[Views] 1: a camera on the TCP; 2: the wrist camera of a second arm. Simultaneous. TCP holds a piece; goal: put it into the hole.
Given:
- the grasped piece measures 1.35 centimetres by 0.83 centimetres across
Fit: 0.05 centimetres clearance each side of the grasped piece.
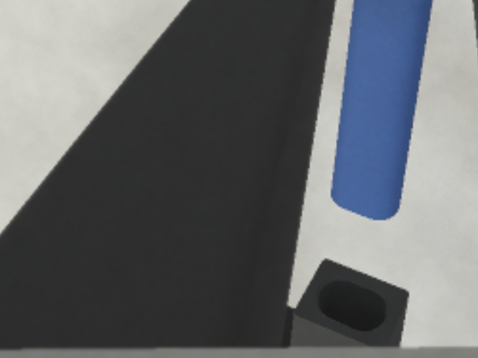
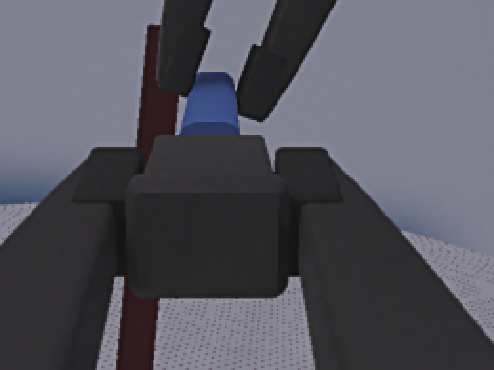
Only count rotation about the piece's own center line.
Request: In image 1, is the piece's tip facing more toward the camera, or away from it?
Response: away

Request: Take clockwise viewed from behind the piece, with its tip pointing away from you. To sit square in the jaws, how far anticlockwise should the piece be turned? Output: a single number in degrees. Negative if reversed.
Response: 19.5
